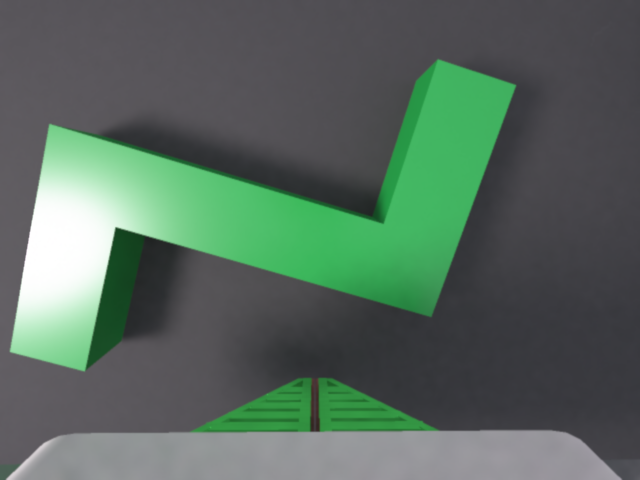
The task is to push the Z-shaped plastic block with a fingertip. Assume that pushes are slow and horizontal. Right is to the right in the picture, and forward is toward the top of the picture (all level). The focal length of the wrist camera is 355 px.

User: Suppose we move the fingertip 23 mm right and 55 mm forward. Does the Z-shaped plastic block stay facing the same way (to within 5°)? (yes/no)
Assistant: no
